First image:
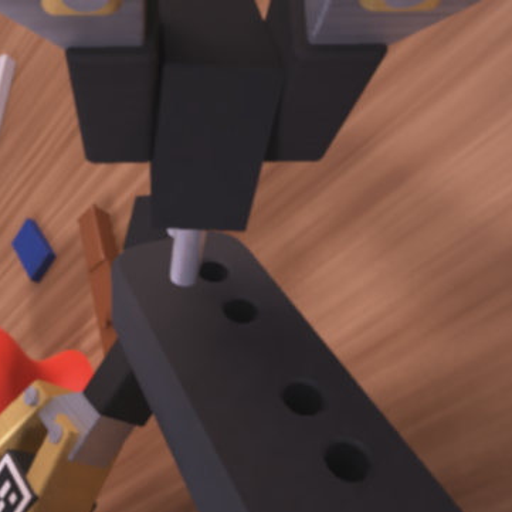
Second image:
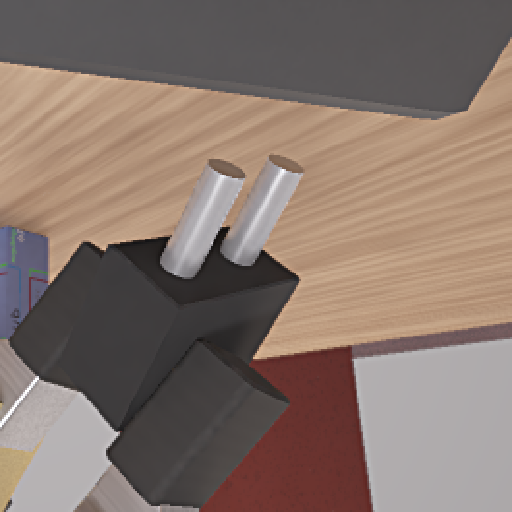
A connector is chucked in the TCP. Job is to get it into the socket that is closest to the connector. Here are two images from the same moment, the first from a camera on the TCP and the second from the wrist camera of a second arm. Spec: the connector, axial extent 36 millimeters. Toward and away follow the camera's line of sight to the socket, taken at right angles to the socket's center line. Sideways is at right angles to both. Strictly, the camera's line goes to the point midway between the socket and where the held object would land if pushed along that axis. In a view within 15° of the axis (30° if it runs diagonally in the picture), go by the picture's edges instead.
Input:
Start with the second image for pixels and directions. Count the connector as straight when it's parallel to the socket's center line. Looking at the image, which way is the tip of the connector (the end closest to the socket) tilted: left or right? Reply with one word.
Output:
right

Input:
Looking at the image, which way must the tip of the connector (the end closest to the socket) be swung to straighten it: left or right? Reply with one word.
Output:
left

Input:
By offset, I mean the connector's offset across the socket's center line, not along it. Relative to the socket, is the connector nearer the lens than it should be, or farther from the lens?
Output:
Nearer

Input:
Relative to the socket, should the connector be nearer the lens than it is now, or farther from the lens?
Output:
Farther

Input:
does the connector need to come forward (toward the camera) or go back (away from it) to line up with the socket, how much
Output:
back, 8.2 mm

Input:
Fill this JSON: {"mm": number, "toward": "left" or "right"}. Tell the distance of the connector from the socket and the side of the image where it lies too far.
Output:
{"mm": 6.4, "toward": "right"}

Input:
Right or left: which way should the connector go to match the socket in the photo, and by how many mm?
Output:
Left, 6.4 mm

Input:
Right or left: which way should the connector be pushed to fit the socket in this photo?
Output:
It should be pushed to the left.

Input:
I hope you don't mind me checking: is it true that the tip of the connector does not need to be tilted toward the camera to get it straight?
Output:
No

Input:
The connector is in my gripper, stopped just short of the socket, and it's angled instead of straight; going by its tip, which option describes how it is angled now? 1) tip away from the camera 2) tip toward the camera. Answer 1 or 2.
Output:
1
